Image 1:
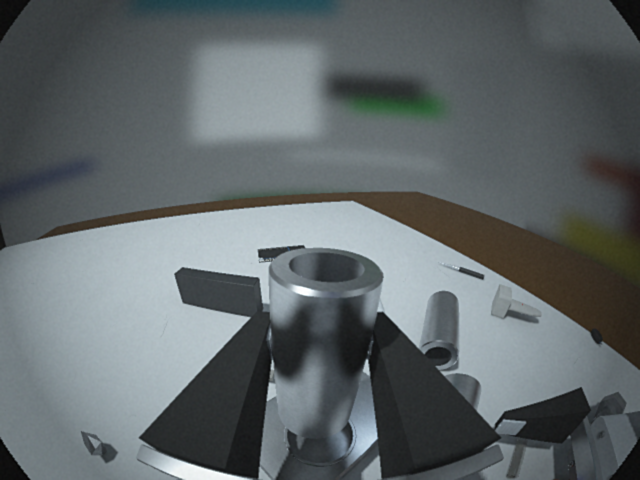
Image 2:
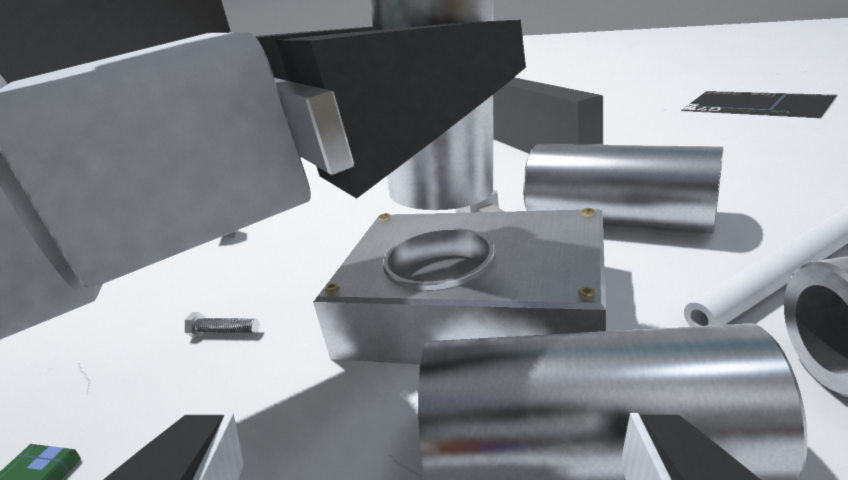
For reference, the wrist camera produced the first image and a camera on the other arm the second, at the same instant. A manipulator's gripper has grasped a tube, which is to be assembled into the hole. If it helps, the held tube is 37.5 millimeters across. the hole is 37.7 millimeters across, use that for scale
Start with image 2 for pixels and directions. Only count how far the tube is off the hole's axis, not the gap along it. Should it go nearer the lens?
Yes

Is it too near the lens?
No

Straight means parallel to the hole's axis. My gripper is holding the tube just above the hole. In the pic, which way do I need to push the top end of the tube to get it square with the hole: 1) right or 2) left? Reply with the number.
2

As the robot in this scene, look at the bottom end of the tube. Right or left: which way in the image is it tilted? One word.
left

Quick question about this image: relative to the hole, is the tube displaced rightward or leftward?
It's displaced rightward.
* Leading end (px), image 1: (314, 408)
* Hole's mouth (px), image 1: (320, 434)
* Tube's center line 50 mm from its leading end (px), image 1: (320, 340)
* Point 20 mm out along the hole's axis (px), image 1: (321, 421)
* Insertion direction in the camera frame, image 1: [-0.02, 0.93, 0.37]
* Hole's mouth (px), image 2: (438, 253)
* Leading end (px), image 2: (440, 189)
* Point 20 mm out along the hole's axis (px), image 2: (430, 203)
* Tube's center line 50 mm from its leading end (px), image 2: (433, 41)
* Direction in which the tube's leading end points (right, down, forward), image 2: [0.05, 0.89, 0.45]
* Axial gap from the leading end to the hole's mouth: 22.2 mm
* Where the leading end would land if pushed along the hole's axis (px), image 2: (449, 243)
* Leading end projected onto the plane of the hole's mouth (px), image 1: (314, 424)
